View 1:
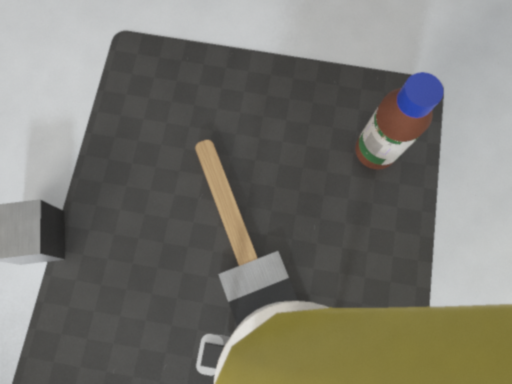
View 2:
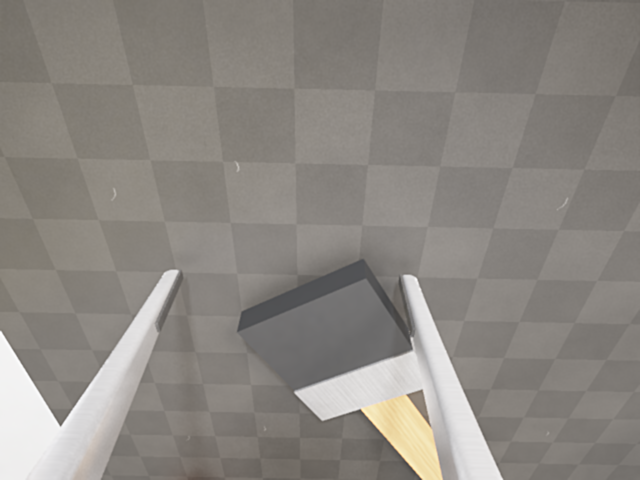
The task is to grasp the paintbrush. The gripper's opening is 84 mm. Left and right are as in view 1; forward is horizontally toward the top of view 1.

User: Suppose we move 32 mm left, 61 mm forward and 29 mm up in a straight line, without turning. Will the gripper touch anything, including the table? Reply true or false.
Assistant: false
